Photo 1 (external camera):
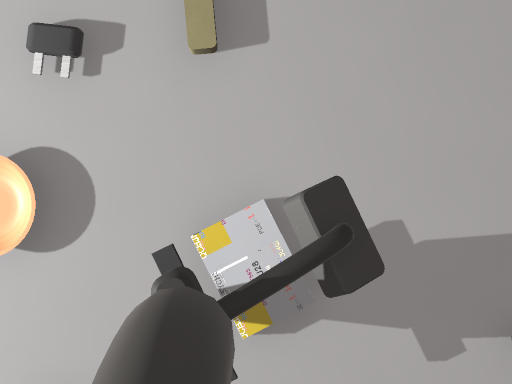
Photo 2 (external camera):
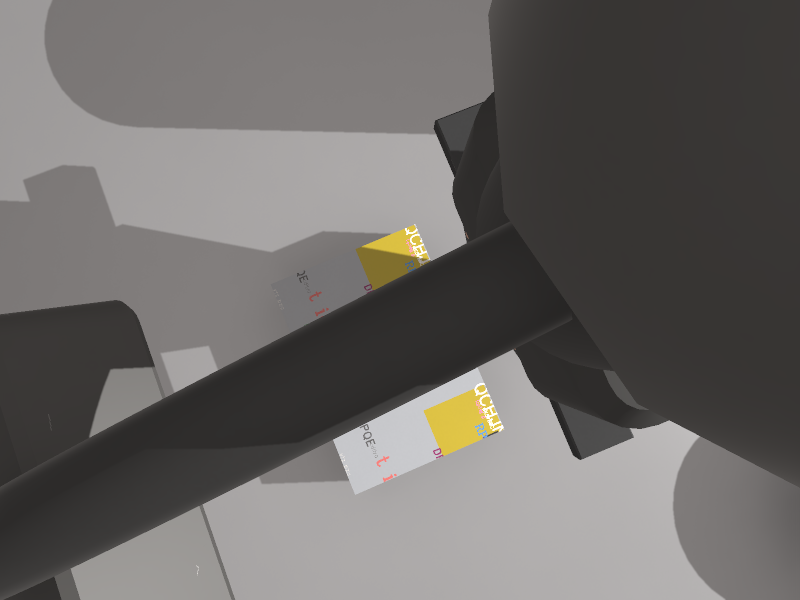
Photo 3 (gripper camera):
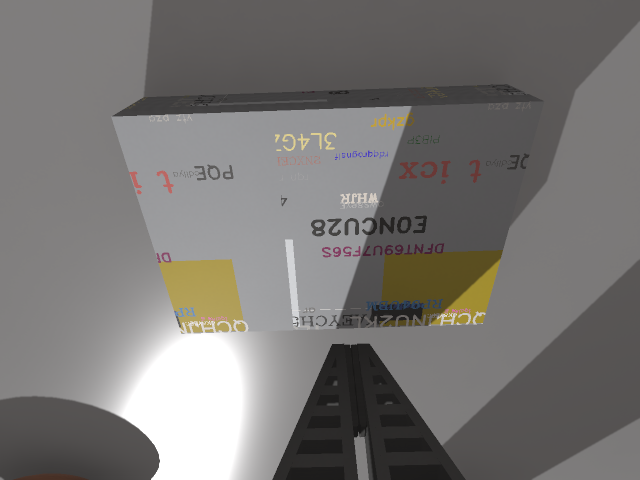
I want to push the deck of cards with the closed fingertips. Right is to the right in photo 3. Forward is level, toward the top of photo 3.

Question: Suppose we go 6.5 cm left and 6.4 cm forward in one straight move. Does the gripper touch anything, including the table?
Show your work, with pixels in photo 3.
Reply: Path of the gripper's tip: (350, 350) to (89, 169)
Height above the table: 1.1 cm to 1.1 cm
After 1.8 cm, a finger hits the deck of cards at (286, 330).
Answer: Yes.
